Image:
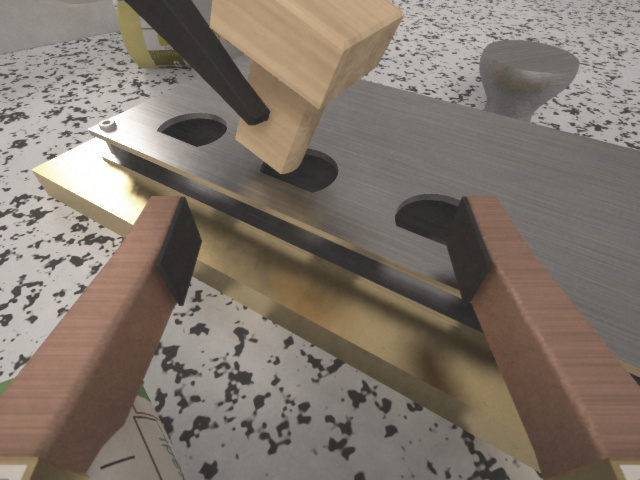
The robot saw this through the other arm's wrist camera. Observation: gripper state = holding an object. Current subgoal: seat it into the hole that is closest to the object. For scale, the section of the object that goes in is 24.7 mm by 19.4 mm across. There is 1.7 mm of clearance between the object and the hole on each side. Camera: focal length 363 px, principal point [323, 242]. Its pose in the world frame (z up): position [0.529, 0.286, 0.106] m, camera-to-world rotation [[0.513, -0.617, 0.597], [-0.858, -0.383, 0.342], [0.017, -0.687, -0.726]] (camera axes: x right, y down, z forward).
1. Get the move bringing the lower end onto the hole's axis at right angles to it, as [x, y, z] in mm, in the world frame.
[0.8, -12.4, 0.0]

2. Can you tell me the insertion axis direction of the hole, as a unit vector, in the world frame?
[0.00, 0.00, -1.00]

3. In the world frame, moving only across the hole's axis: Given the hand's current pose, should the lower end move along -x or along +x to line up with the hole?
+x

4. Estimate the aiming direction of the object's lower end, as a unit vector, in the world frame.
[-0.02, 0.37, -0.93]

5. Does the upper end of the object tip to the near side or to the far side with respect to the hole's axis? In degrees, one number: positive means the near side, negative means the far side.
13

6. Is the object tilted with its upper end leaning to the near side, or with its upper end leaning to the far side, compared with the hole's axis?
near side

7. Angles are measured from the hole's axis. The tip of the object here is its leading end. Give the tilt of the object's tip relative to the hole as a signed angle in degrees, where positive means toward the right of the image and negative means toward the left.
-18°

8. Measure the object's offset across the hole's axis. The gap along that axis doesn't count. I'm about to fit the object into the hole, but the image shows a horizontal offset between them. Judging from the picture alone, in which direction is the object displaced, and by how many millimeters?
Left, 10.3 mm.

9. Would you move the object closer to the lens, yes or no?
Yes

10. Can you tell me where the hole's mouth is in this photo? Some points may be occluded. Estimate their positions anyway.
[299, 169]

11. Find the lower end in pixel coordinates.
[269, 149]

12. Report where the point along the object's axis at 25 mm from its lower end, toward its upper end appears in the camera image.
[287, 92]

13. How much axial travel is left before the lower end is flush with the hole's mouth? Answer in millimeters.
4.3 mm

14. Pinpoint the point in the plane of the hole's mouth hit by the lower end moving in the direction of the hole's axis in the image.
[270, 160]
